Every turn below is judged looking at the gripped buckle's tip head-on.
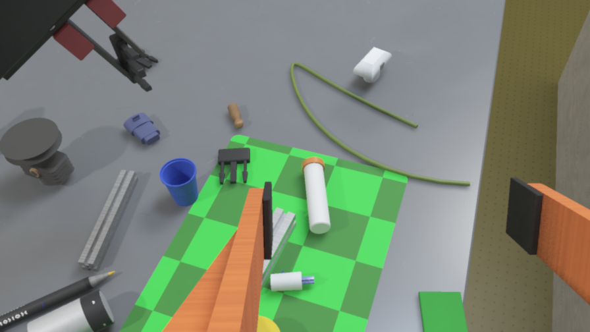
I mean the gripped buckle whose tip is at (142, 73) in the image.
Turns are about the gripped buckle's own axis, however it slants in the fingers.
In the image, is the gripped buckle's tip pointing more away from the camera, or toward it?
toward

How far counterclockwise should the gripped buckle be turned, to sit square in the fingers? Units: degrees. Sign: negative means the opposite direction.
24

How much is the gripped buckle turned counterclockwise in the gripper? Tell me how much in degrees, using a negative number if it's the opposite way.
-24
